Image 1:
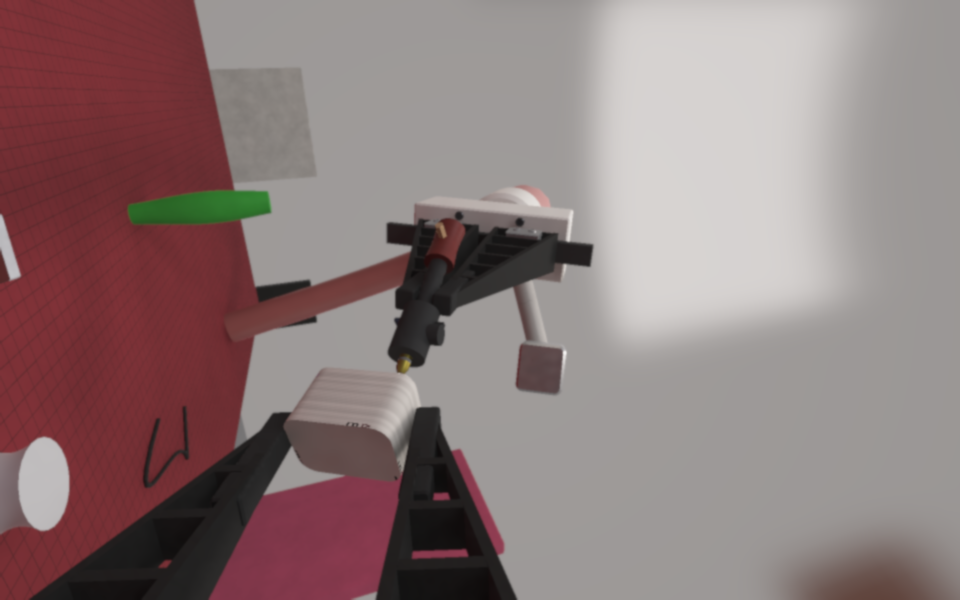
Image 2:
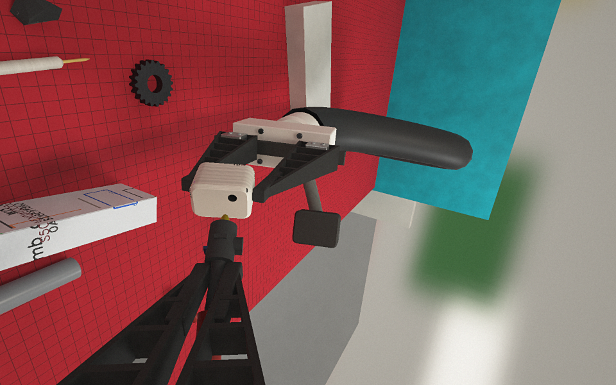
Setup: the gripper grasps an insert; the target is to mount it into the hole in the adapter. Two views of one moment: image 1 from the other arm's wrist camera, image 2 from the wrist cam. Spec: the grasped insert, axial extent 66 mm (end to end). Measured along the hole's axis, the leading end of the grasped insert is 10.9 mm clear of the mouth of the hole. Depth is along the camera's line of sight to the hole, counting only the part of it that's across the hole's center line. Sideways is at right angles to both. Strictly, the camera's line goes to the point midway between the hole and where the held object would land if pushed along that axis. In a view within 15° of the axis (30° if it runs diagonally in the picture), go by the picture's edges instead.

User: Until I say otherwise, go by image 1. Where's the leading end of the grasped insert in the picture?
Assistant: [400, 373]

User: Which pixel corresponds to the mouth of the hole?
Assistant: [395, 404]

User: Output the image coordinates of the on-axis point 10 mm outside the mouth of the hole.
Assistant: [406, 381]

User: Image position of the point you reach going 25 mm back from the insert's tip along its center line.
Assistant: [422, 311]

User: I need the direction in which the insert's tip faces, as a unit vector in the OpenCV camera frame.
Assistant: [-0.21, 0.78, -0.59]

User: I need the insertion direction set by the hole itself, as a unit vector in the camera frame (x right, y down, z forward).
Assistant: [-0.22, 0.58, -0.79]

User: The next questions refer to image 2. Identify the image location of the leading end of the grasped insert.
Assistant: [225, 215]

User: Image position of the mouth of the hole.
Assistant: [232, 198]

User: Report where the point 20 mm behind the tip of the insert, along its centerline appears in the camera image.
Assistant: [220, 252]

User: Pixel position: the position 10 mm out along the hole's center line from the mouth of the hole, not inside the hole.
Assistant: [229, 210]

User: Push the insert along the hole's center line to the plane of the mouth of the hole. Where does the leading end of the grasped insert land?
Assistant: [228, 201]

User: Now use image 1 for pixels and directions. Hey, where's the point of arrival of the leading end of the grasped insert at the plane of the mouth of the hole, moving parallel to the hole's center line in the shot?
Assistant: [388, 398]

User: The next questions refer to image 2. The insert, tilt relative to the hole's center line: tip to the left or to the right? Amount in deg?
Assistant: left, 5°

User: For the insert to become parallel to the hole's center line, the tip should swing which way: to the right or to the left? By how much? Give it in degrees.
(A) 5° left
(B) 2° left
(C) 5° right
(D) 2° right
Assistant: C

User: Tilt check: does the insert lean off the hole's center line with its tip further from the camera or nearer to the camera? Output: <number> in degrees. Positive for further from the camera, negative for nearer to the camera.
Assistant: -15

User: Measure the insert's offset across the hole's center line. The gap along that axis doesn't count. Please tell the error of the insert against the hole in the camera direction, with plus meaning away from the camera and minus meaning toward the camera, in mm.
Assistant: +2.8 mm

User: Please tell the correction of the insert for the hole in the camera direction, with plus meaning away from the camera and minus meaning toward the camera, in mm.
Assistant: -2.8 mm
